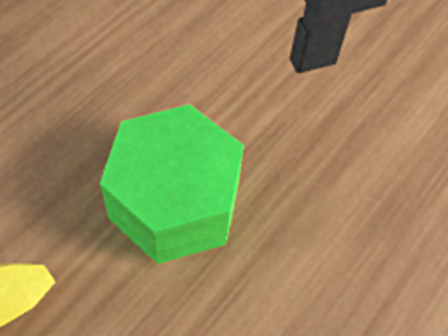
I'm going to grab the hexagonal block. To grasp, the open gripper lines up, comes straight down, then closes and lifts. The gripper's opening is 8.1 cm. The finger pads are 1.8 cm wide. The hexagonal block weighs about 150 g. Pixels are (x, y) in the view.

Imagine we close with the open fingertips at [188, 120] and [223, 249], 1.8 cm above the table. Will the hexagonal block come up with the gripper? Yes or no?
Yes
